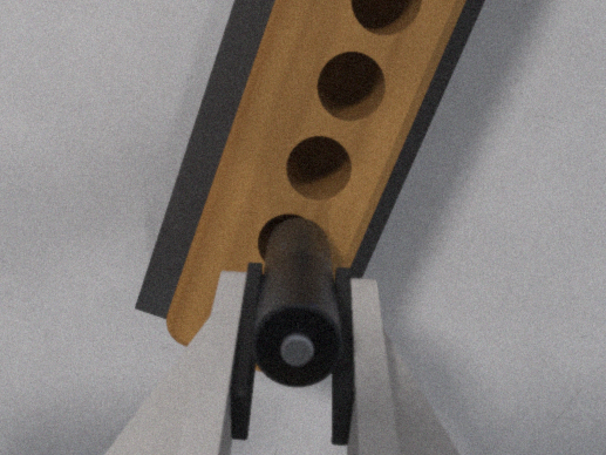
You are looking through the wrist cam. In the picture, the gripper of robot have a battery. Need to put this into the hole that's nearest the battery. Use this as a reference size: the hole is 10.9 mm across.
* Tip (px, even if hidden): (298, 247)
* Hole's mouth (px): (289, 244)
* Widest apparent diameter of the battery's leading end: 59 px
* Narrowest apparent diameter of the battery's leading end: 56 px
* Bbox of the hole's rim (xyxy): [257, 213, 320, 273]
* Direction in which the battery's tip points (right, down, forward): [0.00, -0.30, 0.95]
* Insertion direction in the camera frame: [0.01, -0.37, 0.93]
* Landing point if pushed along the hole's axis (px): (298, 243)
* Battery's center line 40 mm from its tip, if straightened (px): (294, 357)
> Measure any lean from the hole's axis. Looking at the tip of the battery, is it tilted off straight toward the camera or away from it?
Away
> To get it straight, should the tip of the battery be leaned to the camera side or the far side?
Lean it 4° to the camera side.
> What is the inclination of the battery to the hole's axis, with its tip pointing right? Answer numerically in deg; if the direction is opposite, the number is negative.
0
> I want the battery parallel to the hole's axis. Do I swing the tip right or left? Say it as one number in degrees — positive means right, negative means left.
0
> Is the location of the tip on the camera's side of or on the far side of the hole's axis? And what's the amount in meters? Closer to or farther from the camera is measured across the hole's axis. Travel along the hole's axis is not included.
Camera's side, 0.0001 m
